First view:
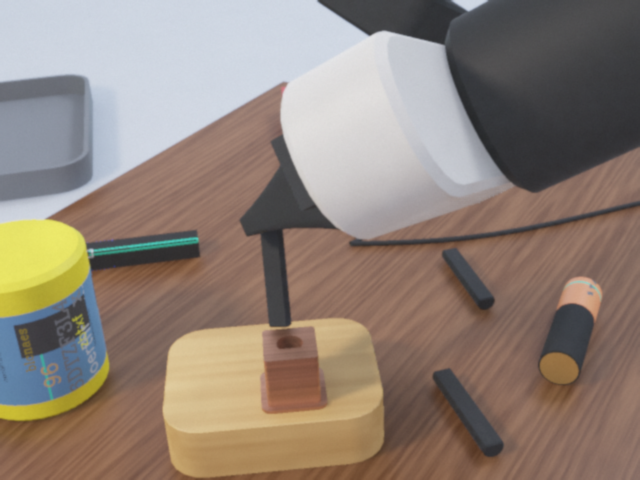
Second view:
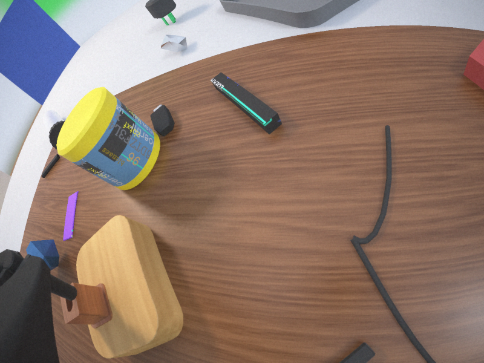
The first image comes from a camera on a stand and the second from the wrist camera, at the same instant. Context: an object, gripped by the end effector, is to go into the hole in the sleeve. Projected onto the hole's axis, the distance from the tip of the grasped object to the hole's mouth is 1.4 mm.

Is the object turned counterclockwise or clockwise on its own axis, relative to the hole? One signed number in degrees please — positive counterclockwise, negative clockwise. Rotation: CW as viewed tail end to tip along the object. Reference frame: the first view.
-27
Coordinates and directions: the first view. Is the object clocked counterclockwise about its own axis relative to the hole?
No
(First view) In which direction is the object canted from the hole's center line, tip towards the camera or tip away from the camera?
Towards
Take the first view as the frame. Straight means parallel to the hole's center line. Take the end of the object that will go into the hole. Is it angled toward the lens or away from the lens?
Toward the lens
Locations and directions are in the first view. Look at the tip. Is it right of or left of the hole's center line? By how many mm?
2.4 mm left
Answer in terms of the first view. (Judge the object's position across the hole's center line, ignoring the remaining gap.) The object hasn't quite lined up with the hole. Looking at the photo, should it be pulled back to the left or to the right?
It should be pulled back to the right.
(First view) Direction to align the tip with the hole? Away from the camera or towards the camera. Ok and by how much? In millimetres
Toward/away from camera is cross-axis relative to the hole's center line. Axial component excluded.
7.5 mm towards
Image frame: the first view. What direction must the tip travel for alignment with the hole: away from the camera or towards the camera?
Towards
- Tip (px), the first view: [280, 326]
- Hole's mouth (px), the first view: [289, 343]
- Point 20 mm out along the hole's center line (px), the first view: [285, 288]
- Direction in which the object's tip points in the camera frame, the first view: [0.09, 0.99, 0.09]
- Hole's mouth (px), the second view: [68, 303]
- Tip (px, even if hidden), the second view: [71, 293]
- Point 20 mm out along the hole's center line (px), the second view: [31, 298]
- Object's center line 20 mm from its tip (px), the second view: [43, 279]
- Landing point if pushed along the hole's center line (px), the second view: [74, 293]
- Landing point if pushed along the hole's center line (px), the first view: [280, 330]
